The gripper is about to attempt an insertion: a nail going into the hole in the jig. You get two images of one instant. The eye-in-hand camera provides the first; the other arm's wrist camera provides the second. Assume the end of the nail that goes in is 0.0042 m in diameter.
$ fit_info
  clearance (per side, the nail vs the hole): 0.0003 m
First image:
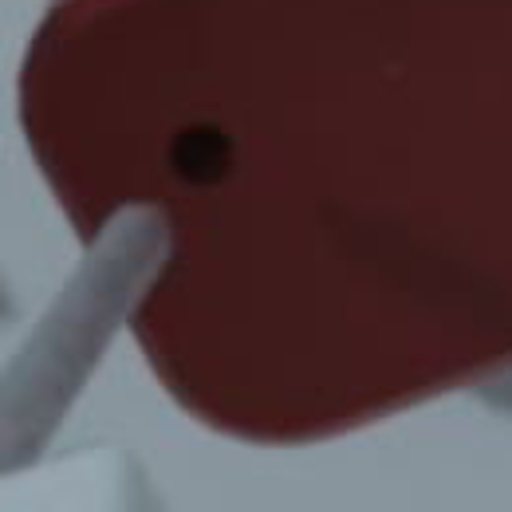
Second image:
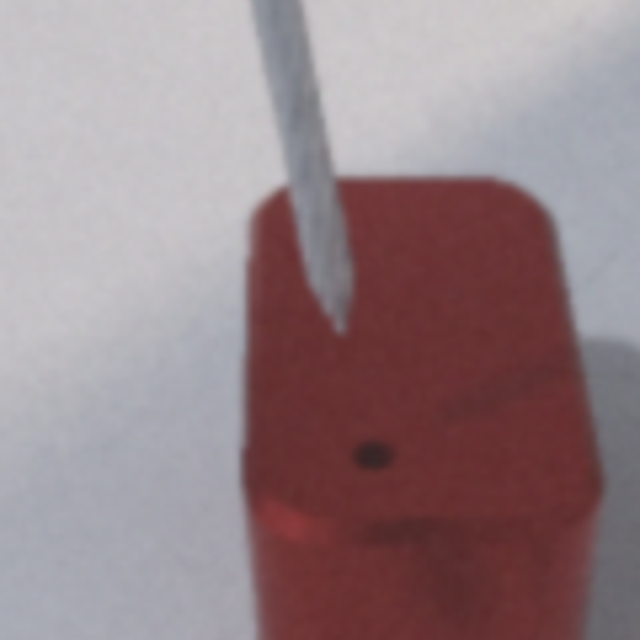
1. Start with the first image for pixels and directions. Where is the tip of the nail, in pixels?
(158, 208)
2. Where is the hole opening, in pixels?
(201, 155)
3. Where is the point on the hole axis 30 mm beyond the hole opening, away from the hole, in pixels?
(143, 347)
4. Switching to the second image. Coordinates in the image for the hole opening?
(374, 455)
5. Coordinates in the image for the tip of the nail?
(342, 332)
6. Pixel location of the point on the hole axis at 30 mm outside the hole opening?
(368, 199)
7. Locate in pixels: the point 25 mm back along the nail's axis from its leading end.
(294, 91)
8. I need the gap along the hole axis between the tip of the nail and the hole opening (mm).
15 mm
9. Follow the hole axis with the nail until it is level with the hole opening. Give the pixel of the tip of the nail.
(347, 454)
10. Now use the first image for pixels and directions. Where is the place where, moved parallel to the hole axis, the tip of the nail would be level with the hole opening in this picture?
(186, 119)
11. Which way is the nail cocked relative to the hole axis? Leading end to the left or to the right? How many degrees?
right, 5°
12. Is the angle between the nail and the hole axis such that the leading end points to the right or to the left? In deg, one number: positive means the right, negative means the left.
5
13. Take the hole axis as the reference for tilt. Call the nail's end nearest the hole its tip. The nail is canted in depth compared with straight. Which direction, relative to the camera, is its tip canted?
Away from the camera
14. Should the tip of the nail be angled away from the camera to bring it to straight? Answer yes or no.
no
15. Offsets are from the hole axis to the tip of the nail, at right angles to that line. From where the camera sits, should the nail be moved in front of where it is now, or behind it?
behind
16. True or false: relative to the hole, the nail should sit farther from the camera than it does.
True
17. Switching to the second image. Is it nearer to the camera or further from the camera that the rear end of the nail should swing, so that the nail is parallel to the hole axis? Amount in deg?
0°
